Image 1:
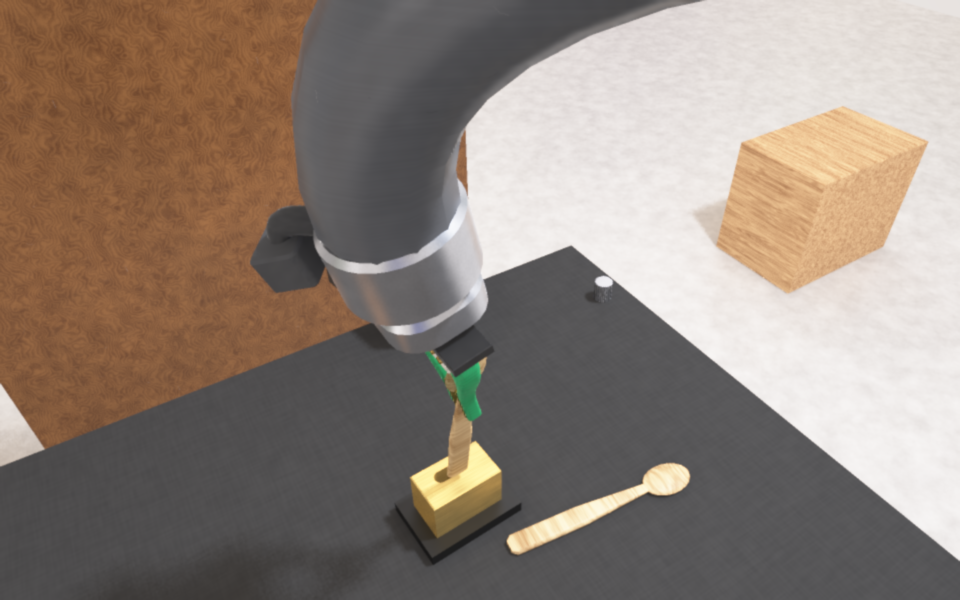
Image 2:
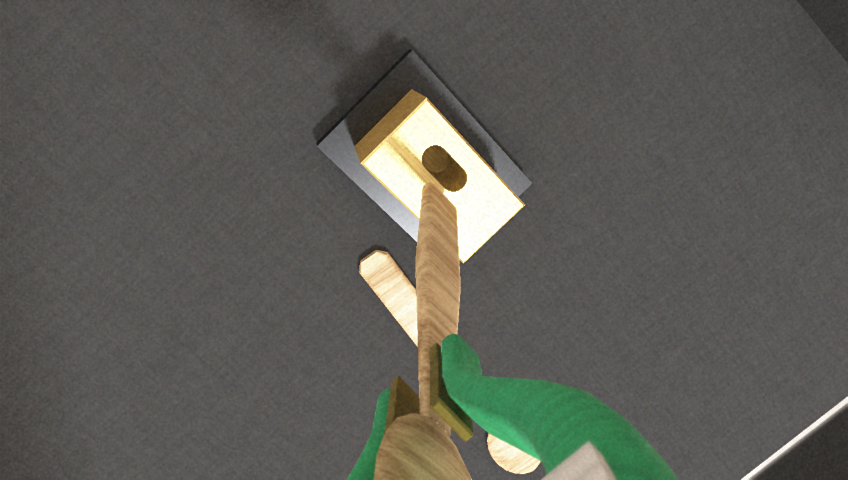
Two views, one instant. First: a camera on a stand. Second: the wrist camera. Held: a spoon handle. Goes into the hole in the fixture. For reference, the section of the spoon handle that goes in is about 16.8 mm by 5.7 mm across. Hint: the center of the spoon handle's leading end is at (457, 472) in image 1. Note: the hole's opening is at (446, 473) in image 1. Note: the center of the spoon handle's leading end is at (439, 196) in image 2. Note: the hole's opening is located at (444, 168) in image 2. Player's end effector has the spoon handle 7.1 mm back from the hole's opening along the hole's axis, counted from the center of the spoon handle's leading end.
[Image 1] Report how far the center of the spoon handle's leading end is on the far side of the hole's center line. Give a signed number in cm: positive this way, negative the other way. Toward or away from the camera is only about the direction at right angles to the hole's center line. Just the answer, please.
-0.54

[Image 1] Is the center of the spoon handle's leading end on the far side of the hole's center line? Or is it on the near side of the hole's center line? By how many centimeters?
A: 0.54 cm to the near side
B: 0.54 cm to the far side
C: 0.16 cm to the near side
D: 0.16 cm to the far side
A

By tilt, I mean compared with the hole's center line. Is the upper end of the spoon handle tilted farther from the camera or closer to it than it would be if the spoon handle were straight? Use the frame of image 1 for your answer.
closer

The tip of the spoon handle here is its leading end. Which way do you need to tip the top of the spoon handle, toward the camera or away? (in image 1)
away

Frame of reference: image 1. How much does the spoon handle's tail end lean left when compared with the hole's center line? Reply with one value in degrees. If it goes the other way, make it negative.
-3

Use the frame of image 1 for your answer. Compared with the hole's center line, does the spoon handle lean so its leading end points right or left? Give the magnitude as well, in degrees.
Left, 3°

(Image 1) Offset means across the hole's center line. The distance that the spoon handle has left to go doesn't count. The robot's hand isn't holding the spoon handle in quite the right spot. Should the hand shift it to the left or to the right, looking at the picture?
It should shift it to the left.

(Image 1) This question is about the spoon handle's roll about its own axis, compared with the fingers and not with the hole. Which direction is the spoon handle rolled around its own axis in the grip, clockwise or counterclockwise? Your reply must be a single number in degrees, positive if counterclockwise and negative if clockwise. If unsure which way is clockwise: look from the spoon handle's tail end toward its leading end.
0

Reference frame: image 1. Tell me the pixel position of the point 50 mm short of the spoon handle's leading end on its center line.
(460, 442)

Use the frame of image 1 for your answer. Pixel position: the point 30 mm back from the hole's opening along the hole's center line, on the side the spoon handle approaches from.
(444, 448)

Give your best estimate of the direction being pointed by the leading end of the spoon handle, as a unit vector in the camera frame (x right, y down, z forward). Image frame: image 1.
[-0.06, 0.61, 0.79]

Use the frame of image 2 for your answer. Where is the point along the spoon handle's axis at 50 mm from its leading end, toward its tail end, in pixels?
(438, 256)

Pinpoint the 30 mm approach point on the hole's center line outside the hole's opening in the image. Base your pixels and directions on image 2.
(462, 187)

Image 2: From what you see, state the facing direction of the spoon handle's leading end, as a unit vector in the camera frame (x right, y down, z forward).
[0.02, -0.42, 0.91]

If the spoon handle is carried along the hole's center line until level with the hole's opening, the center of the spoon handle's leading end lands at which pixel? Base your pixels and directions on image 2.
(436, 191)

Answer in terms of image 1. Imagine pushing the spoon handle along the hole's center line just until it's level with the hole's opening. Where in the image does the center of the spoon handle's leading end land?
(457, 478)

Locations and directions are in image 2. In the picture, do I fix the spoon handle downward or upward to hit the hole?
Fix it upward in the picture.

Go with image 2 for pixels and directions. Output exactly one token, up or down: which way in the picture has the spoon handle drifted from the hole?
down
